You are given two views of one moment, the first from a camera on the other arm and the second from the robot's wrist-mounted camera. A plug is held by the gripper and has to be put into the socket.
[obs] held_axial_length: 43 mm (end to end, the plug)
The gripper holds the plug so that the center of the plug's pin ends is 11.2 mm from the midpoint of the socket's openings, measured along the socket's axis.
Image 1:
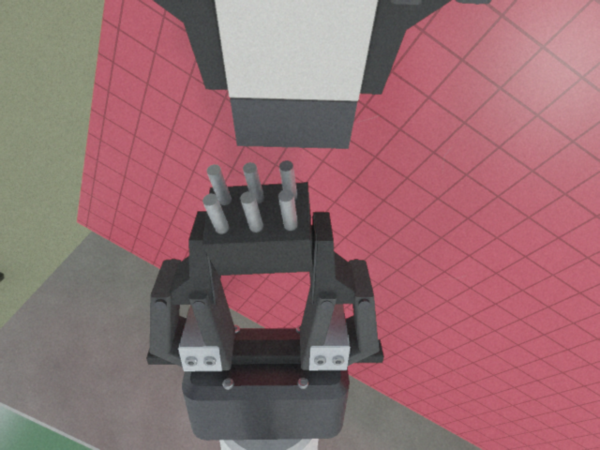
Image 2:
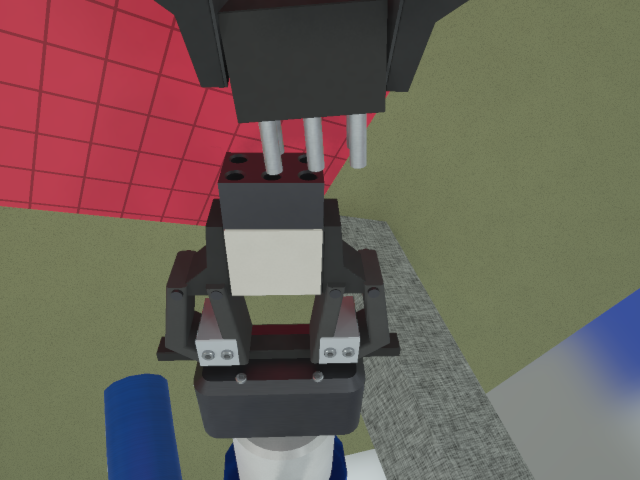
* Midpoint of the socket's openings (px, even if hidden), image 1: (293, 121)
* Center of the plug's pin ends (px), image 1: (248, 182)
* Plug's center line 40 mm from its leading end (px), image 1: (265, 243)
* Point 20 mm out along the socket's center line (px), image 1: (292, 162)
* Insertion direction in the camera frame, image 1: [0.03, -0.52, -0.85]
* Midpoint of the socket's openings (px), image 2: (272, 166)
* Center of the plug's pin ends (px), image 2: (315, 158)
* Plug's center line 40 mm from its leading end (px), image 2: (303, 8)
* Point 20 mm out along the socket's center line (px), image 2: (270, 109)
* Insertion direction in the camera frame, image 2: [-0.03, 0.80, 0.60]
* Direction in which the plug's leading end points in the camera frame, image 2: [0.07, 0.79, 0.60]
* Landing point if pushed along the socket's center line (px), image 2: (315, 190)
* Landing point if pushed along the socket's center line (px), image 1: (245, 159)

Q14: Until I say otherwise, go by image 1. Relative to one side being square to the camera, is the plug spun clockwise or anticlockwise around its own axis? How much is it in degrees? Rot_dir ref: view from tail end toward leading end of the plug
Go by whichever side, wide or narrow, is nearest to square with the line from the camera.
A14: Anticlockwise, 15°

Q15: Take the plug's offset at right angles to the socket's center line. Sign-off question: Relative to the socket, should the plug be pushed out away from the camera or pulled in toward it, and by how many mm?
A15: Out away from the camera, 15.0 mm

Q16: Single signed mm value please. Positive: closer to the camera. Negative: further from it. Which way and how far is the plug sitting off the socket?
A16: 15.0

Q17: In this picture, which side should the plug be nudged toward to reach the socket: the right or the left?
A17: It should be nudged toward the right.

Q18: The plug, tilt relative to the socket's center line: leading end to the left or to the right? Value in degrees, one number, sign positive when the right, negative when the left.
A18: -6

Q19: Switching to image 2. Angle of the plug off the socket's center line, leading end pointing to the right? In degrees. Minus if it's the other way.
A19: 6
